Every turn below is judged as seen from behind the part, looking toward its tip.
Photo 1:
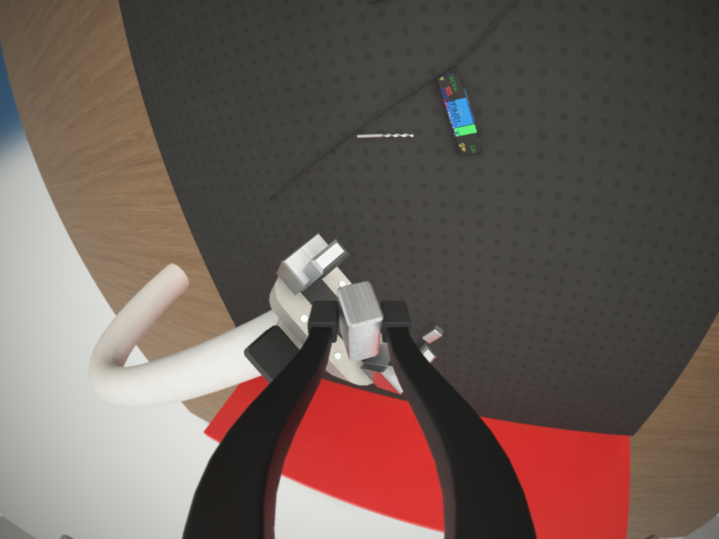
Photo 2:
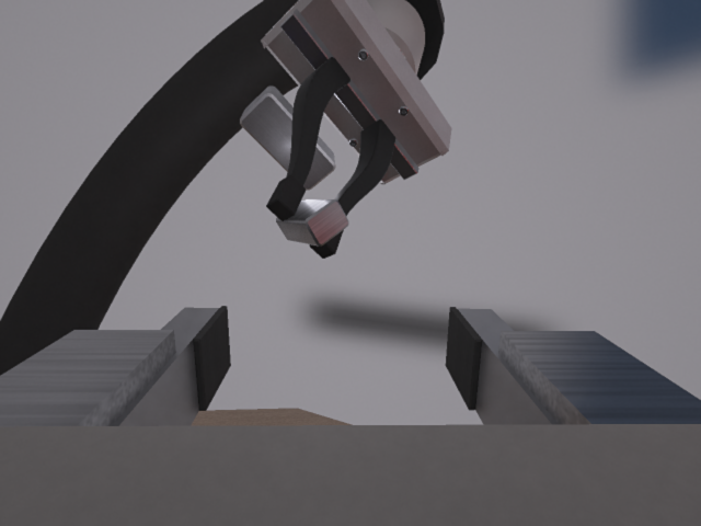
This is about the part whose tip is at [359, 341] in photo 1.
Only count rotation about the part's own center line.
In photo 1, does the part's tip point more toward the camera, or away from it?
away
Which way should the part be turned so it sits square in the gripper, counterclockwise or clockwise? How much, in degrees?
clockwise, 16.6°
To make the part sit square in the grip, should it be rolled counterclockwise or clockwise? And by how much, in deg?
clockwise, 16.6°
